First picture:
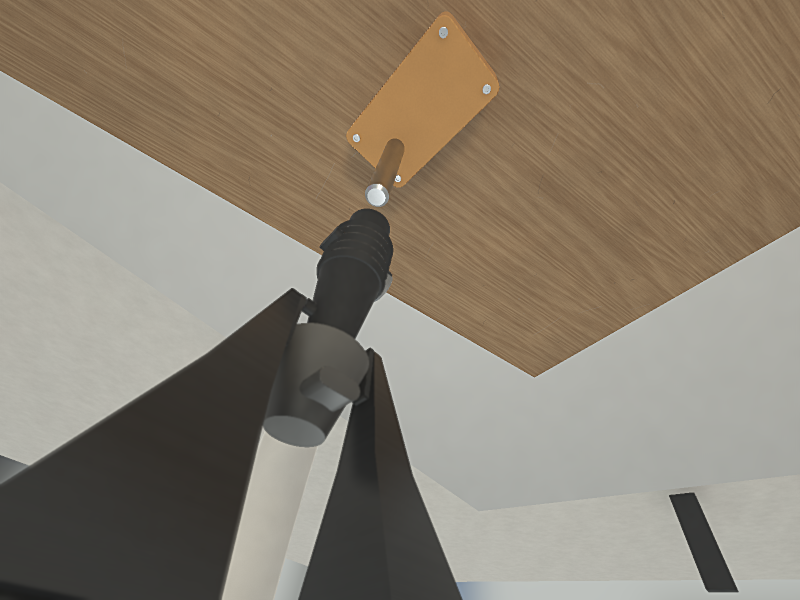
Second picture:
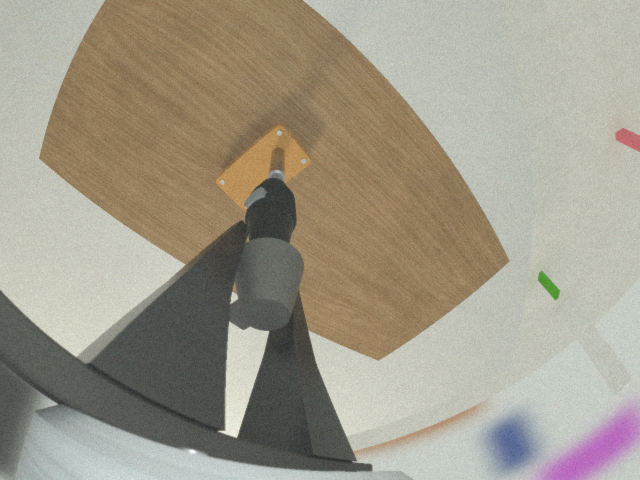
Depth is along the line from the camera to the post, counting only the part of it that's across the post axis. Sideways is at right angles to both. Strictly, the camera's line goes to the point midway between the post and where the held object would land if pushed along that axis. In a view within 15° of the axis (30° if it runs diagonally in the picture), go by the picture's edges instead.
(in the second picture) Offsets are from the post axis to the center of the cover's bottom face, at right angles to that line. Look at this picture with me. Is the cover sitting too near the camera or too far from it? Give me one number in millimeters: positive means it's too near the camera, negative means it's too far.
+1.2 mm

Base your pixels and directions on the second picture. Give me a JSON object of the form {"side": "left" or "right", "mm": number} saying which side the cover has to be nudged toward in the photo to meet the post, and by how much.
{"side": "right", "mm": 1.3}

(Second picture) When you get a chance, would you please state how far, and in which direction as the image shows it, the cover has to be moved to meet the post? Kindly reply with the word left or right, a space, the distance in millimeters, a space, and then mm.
right 1.3 mm

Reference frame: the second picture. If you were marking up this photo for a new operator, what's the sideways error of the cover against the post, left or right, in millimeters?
Left, 1.3 mm
